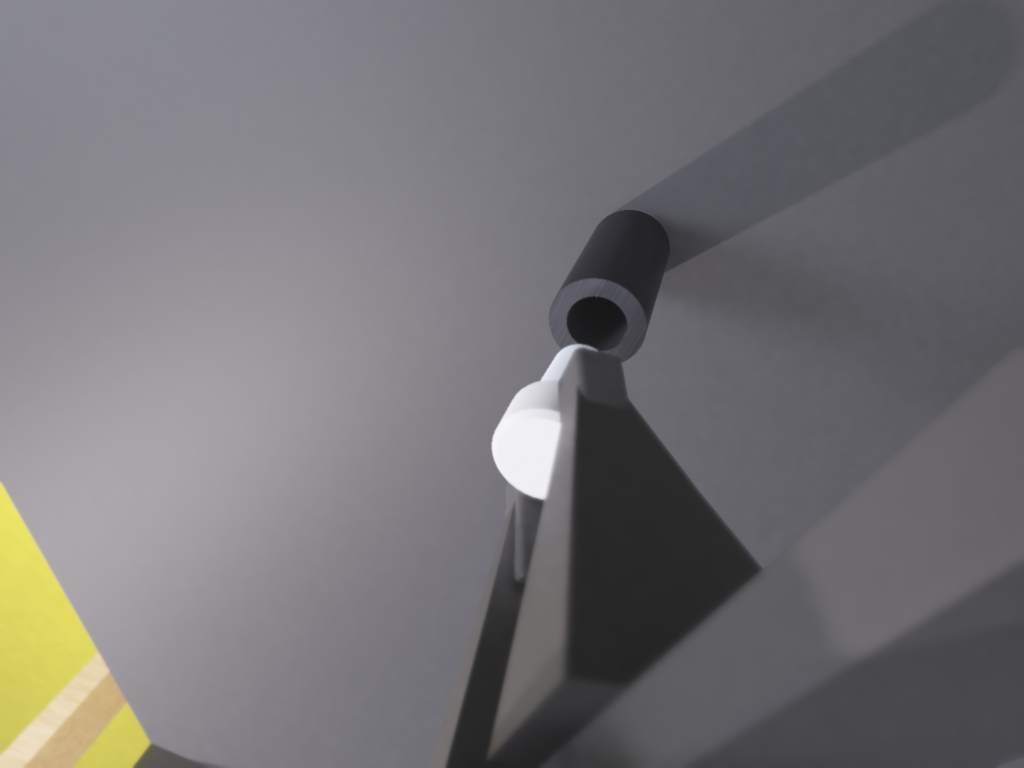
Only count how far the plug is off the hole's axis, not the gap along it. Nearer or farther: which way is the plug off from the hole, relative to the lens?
Farther
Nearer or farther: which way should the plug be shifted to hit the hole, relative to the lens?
Nearer
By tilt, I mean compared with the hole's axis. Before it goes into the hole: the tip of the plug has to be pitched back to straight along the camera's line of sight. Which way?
Toward the lens
